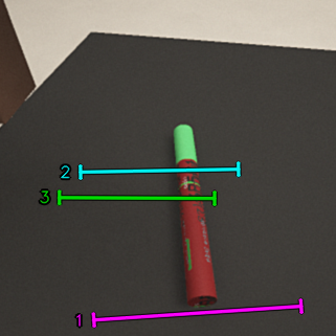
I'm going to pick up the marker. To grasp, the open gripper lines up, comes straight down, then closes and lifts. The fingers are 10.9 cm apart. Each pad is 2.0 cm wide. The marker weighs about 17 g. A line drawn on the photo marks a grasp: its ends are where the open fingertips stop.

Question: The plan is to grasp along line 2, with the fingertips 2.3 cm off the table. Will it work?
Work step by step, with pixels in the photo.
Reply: Open fingertips: (80, 172) and (238, 169)
Way in: clear.
Between the pads: nothing. They close 0.7 cm short of it.
Answer: No.
